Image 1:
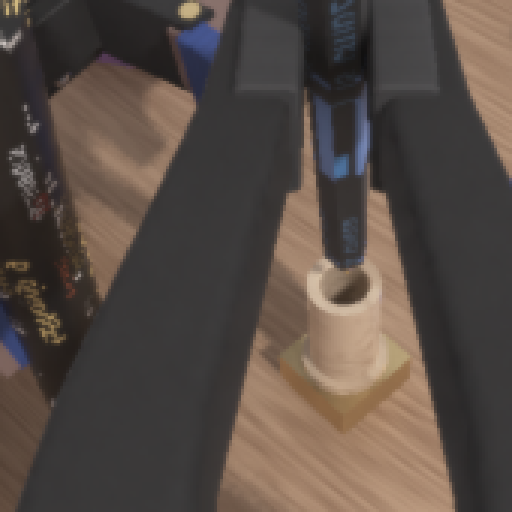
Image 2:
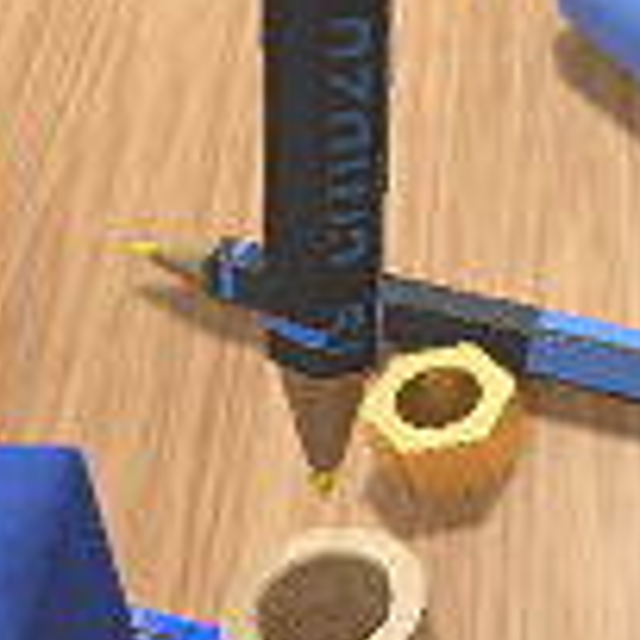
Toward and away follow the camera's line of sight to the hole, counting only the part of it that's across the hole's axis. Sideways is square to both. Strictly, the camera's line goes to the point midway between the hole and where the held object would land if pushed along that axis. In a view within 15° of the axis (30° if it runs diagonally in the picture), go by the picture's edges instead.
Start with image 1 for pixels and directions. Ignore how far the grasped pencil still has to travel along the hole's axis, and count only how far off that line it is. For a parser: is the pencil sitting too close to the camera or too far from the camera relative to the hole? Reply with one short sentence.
It is too close to the camera.
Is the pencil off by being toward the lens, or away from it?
Toward the lens, 3.3 mm.
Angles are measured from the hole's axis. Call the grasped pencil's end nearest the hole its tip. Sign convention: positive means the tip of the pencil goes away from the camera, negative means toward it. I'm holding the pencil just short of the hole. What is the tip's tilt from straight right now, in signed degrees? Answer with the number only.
16
